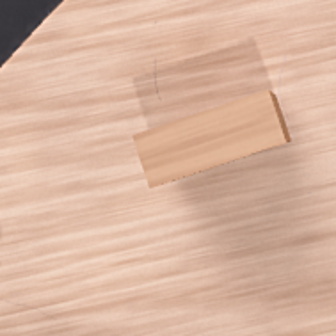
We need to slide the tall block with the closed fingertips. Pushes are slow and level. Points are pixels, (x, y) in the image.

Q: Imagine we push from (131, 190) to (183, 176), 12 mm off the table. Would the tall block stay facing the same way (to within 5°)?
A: No.
